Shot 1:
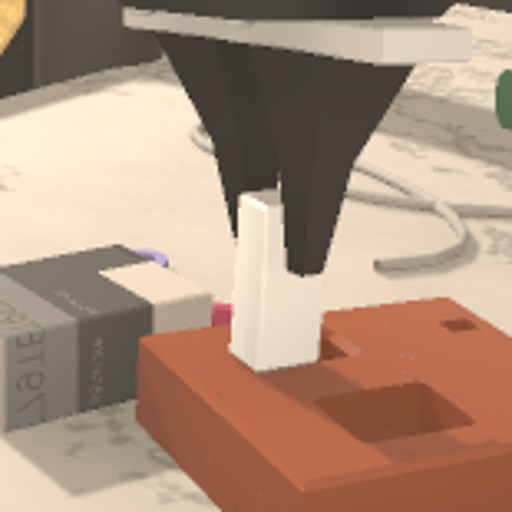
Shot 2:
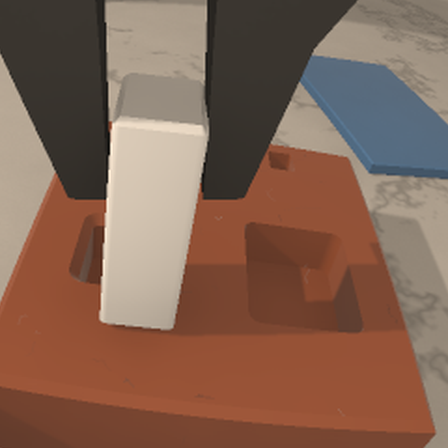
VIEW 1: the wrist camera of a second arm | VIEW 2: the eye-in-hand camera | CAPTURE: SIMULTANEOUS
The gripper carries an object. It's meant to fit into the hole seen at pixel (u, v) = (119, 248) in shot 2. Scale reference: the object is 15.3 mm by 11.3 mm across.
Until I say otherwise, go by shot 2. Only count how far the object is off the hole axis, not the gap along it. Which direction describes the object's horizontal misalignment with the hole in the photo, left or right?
Right
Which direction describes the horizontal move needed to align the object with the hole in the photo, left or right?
Left
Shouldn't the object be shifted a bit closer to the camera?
No
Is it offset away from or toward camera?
Toward
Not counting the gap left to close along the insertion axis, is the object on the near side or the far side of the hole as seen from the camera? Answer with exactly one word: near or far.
near
